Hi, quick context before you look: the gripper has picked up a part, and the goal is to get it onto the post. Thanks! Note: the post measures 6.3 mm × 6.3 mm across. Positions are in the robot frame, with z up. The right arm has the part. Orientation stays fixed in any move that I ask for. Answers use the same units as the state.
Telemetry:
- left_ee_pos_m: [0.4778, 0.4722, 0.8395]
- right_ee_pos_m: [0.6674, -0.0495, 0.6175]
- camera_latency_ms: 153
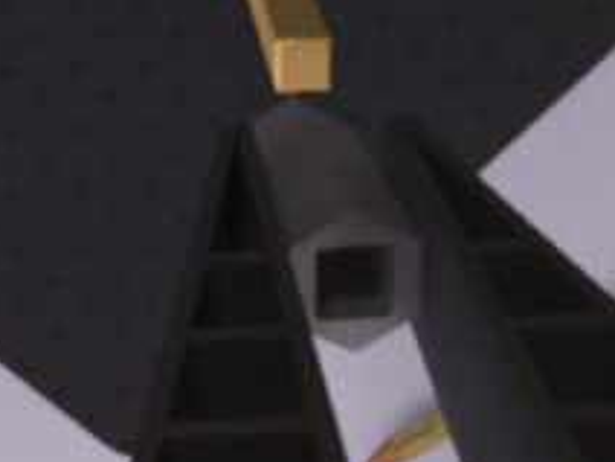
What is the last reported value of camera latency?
153 ms
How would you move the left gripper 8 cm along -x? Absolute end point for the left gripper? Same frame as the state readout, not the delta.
[0.3978, 0.4722, 0.8395]
